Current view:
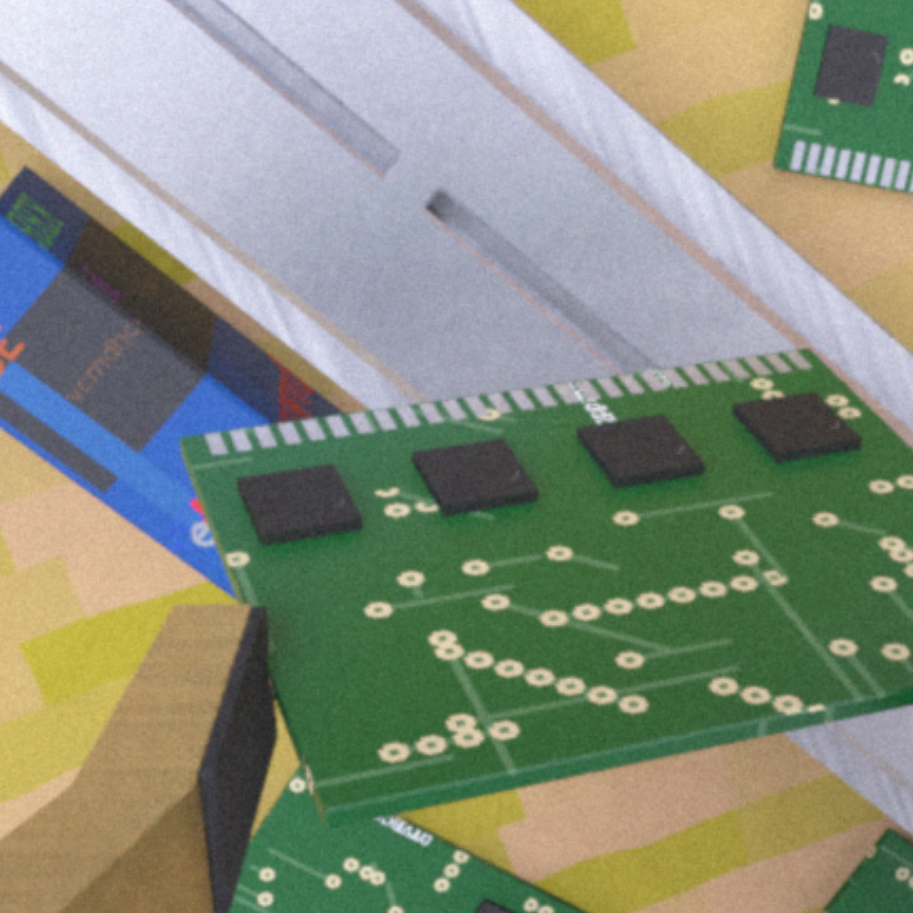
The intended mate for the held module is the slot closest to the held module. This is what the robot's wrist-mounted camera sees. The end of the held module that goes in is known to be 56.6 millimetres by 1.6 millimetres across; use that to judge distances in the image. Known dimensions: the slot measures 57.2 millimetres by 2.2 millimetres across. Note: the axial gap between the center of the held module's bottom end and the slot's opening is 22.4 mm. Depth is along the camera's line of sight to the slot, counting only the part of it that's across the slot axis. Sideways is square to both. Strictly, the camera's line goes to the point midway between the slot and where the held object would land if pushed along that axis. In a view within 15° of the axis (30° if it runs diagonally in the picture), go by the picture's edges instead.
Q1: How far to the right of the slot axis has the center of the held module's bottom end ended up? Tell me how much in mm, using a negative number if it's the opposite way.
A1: -12.5
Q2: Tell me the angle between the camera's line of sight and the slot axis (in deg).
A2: 19°
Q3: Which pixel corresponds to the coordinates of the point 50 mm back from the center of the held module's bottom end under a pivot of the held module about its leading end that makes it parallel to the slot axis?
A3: (586, 618)
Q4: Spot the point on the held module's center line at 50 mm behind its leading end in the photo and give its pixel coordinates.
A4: (744, 727)
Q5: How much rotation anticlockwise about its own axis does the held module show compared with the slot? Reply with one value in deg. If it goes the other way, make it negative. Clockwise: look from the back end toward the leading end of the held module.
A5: 43
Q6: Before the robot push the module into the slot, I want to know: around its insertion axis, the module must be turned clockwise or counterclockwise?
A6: Clockwise
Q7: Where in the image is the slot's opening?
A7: (655, 385)
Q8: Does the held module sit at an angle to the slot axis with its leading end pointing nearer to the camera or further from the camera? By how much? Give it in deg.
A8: Nearer, 15°
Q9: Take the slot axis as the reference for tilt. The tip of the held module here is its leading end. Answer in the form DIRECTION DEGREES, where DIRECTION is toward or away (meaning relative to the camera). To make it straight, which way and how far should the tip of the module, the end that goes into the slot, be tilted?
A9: away 15
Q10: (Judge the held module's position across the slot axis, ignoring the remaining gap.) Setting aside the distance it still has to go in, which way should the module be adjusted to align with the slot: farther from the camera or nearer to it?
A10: Farther
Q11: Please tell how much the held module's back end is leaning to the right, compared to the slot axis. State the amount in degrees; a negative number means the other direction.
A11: 7
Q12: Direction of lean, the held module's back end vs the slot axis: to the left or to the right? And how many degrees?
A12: Right, 7°
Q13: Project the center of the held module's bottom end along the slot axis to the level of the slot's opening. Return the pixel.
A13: (488, 332)
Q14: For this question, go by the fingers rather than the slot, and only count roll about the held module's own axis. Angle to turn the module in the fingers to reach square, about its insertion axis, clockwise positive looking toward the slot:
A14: -2°
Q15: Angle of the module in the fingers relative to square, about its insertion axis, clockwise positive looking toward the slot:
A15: +2°
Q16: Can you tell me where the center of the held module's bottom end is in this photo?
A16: (510, 397)
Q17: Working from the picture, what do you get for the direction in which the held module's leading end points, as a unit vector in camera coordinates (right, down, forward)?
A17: [-0.37, -0.42, 0.83]
